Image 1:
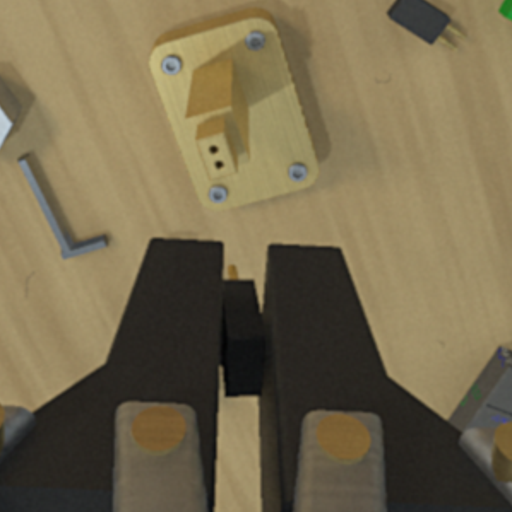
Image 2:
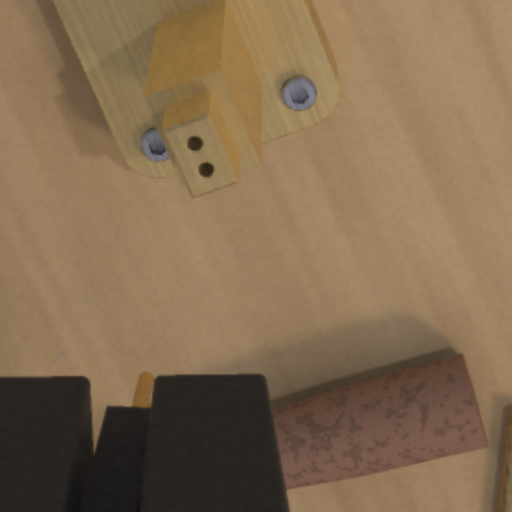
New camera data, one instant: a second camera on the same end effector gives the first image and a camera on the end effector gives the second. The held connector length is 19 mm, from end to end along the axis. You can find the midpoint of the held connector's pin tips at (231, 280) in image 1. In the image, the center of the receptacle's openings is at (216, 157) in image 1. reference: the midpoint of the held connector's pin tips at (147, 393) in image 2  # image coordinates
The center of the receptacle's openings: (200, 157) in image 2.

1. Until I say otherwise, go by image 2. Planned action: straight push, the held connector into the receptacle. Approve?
No. Swing the held connector's back end 4 degrees to the right and 8 degrees nearer to the camera, pivoting on its leading end. Twist it 20 degrees anticlockwise, as seen from its back end. Shift the held connector 2.7 mm to the right and 4.3 mm nearer to the camera. Then push it straight in.
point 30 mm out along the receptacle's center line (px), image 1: (210, 248)
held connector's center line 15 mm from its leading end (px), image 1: (242, 345)
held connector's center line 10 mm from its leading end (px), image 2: (128, 471)
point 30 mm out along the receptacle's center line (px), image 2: (188, 285)
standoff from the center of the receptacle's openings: 42.7 mm
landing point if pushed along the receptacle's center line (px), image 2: (173, 188)
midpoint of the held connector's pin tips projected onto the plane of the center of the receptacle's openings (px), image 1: (234, 141)
